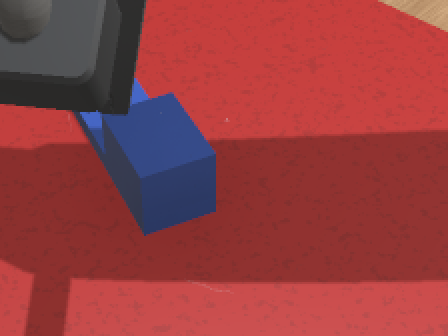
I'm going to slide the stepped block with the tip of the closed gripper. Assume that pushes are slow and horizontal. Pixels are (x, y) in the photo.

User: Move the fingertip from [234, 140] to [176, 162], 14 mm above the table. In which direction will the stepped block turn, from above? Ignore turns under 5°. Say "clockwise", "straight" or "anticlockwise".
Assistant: clockwise
